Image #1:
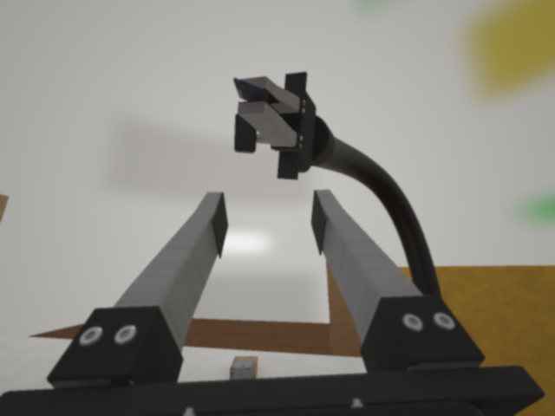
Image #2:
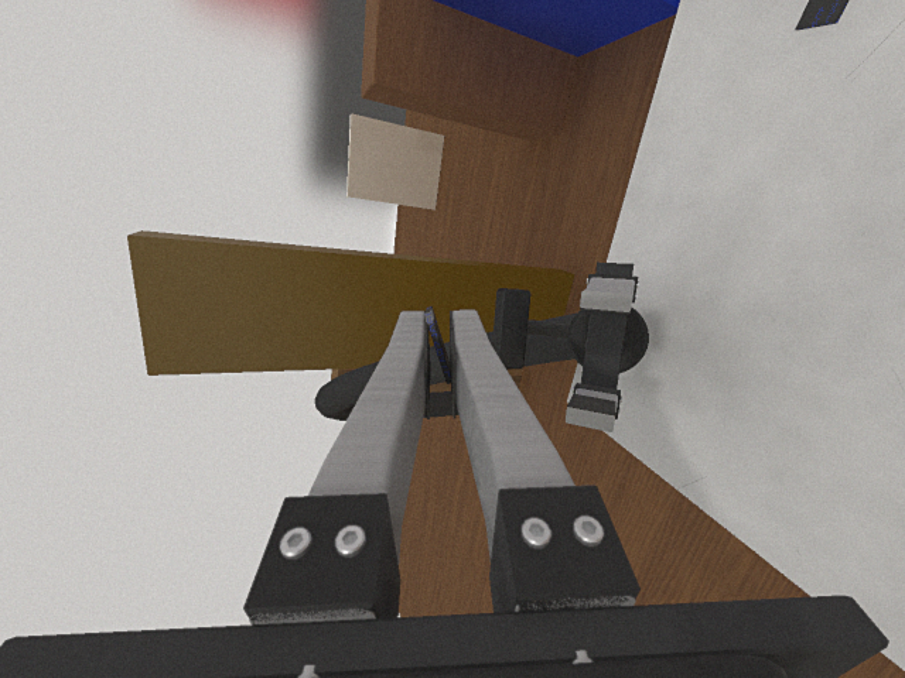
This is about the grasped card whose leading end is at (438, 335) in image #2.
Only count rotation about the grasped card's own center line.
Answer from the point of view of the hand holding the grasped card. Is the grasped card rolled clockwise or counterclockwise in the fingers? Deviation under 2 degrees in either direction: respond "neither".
counterclockwise

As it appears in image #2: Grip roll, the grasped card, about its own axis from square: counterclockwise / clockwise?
counterclockwise
